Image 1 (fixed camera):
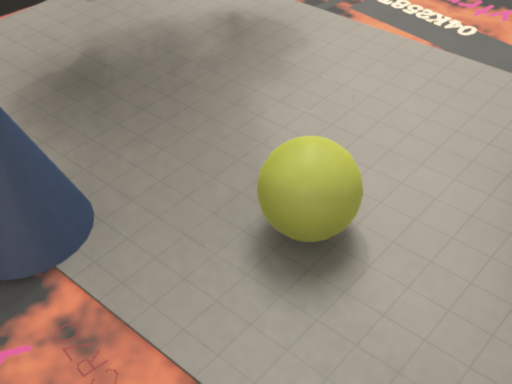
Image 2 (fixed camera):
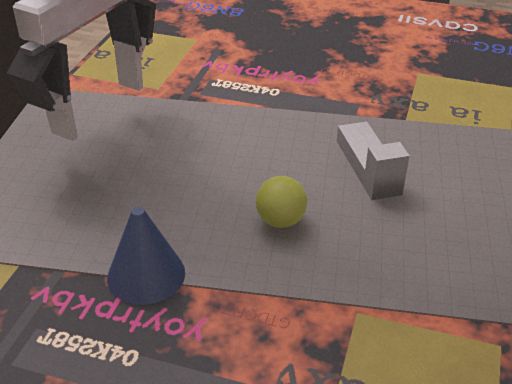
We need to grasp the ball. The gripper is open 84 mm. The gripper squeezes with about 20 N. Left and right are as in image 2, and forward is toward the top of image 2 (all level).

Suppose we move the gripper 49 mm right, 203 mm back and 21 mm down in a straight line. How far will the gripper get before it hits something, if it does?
About 189 mm
